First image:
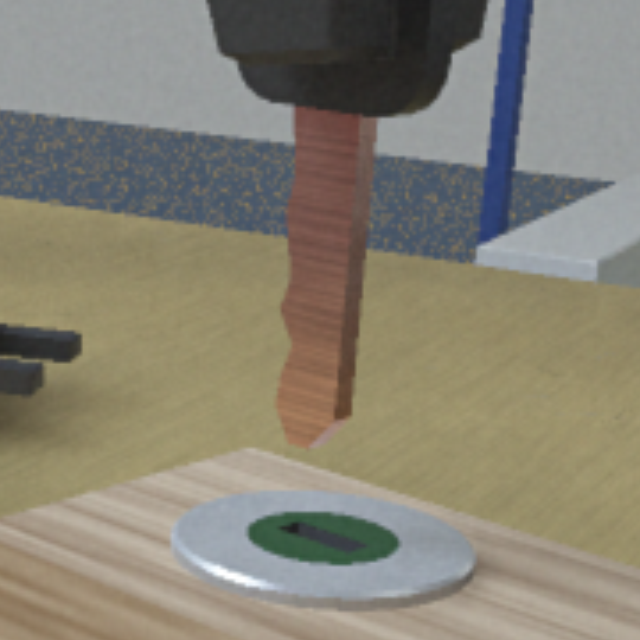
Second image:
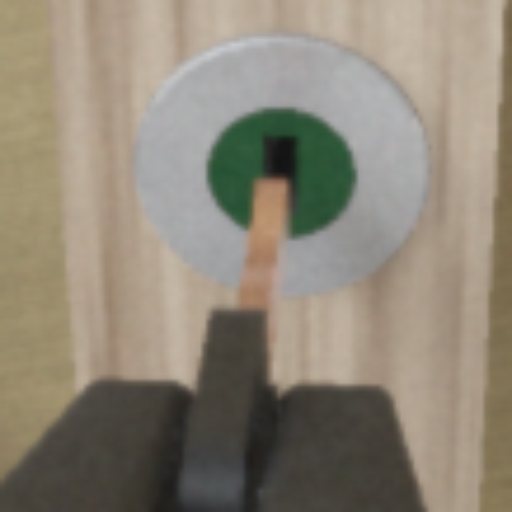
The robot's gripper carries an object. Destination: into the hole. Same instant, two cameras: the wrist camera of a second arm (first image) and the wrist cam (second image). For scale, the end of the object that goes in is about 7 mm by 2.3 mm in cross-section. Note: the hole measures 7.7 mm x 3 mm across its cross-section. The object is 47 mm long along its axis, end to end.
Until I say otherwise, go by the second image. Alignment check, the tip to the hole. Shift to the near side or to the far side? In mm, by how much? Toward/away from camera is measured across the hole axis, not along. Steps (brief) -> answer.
The second image: tip at (275, 192), hole at (281, 174)
The first image: tip at (306, 443), hole at (322, 537)
Let g be the gap along the axis, d the offset away from the second image's camera, and s the offset to the right in the second image
s ≈ -0.3 mm
In the second image it looks 1.5 mm out along the axis: 0.49 g + 0.87 d = 1.5
In the first image it looks 7.8 mm out along the axis: 0.94 g - 0.24 d + 0.24 s = 7.8
Solving: g = 7.7 mm, d = -2.6 mm
So: 2.6 mm to the far side
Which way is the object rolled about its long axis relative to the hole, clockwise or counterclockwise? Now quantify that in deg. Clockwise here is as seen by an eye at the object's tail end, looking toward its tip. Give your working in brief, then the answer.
Across its tip, its midline runs from (260, 192) to (289, 192)
Matched to the hole, that would run from (260, 192) to (289, 192)
So it's rolled about 0°
So: 0°
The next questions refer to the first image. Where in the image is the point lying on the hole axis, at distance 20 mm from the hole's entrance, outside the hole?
(343, 307)
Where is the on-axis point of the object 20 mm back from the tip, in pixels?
(326, 208)
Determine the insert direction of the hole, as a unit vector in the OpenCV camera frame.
[-0.04, 0.94, 0.34]
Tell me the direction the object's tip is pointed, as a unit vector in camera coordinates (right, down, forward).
[-0.04, 0.94, 0.34]
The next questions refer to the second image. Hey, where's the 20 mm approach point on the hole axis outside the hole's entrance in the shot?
(263, 303)
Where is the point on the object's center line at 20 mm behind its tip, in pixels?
(254, 333)
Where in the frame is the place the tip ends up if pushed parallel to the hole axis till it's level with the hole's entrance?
(281, 148)
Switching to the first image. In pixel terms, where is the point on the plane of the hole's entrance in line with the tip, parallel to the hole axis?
(299, 529)
